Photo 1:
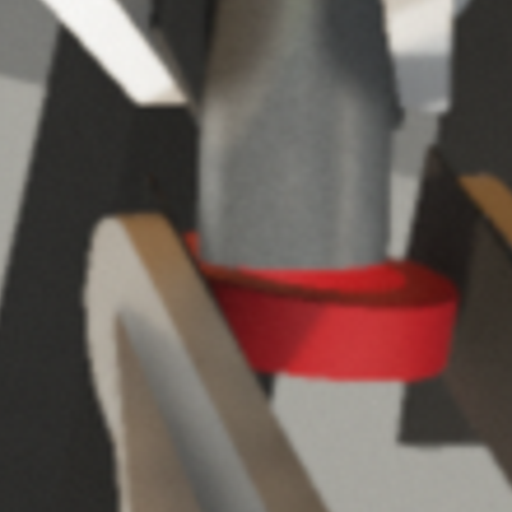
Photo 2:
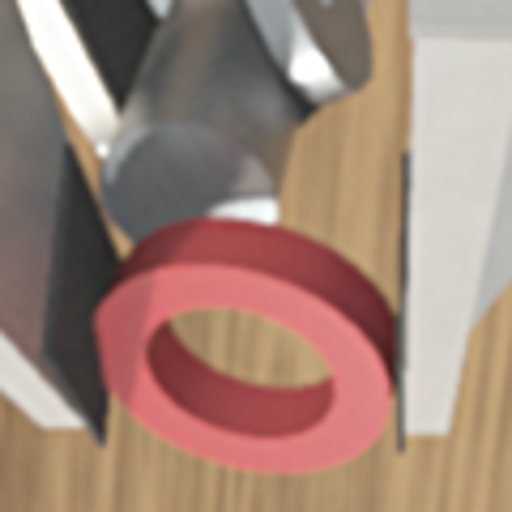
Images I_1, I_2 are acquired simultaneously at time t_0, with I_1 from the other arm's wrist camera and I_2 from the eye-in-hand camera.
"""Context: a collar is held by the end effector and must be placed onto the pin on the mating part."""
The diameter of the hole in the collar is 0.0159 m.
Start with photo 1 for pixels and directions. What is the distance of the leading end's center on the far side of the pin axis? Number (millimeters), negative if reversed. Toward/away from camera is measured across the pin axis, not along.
+12.2
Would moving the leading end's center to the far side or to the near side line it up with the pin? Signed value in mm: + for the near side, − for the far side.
+12.2
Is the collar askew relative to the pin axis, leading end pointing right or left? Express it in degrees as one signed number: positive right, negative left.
+8.0
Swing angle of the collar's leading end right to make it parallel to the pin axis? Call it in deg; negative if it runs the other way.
-8.0
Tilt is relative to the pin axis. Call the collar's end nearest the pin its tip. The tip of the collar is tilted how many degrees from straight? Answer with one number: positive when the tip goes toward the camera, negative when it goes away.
+3.4°
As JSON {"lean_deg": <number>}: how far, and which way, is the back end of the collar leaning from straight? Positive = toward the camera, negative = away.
{"lean_deg": -3.4}
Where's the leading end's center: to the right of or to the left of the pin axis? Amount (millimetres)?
Right, 1.3 mm
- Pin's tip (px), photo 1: [293, 257]
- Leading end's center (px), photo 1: [310, 266]
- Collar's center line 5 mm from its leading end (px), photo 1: [299, 326]
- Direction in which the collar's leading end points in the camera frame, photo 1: [0.17, -0.99, 0.03]
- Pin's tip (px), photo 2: [186, 196]
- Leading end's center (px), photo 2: [259, 322]
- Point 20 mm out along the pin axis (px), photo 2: [129, 365]
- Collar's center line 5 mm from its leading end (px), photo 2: [243, 367]
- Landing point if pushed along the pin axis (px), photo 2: [264, 304]
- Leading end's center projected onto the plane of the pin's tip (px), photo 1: [311, 237]
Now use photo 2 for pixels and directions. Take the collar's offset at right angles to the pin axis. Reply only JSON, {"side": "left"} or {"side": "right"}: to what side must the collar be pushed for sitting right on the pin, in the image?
{"side": "left"}
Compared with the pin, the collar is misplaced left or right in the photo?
Right
